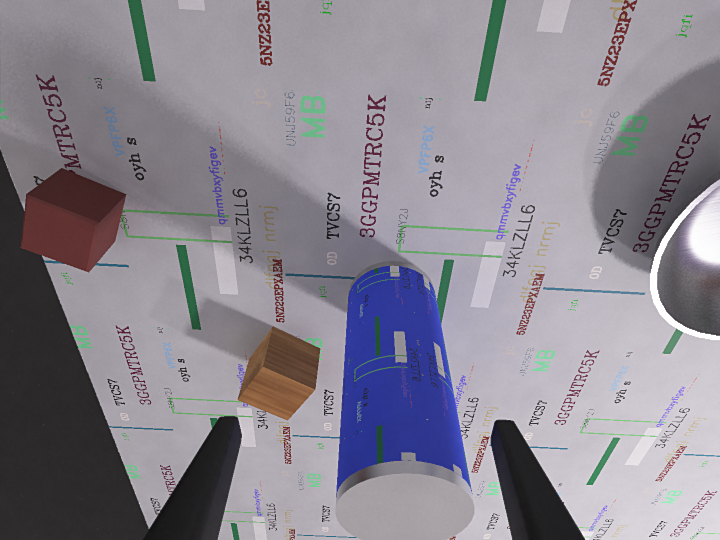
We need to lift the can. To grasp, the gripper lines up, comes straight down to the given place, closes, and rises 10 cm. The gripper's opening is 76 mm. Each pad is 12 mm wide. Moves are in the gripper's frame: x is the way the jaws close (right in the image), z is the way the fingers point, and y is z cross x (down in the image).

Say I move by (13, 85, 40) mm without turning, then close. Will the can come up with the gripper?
No

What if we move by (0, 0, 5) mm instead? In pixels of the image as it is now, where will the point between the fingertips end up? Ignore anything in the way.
(365, 414)

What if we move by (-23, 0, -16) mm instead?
(283, 476)

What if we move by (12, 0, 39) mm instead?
(399, 340)

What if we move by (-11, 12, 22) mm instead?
(333, 396)

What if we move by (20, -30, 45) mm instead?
(424, 263)

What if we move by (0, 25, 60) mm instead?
(366, 347)
